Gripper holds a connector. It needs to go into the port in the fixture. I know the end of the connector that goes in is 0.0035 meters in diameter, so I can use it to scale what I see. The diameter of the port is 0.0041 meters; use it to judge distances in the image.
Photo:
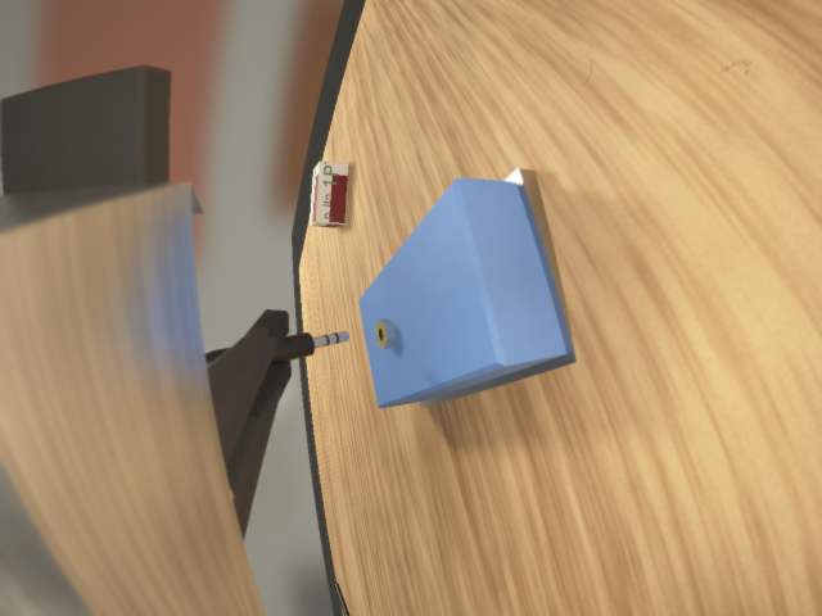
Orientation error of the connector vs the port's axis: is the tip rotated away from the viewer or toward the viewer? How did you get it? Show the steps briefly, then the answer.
If it were straight, the connector would be seen about 75° from end-on
It's seen about 58° from end-on
Its tail end leans 75 - 58 = 17° toward the viewer, so its tip points away from the viewer
So: Away

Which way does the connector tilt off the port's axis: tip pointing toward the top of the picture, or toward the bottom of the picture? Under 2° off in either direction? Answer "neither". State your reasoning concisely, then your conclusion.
Tip at (347, 335)
20 mm back along its center line: (291, 347)
If it were straight, that would be at (285, 342)
The difference has a component of 5.7 px toward the bottom of the picture
At about 3.33 px/mm, that's 5.7 / 3.33 = 1.7 mm
Its tail end leans asin(1.7 / 20) = 5° that way, so its tip points toward the top of the picture
So: Up

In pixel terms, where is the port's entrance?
(381, 334)

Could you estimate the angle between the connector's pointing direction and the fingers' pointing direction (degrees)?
48

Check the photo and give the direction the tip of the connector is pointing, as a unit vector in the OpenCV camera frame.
[0.74, -0.14, 0.66]

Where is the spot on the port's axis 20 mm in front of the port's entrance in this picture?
(321, 341)

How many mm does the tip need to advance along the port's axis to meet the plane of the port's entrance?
11.4 mm

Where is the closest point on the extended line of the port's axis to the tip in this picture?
(347, 338)

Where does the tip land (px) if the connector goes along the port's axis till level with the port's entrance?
(380, 332)
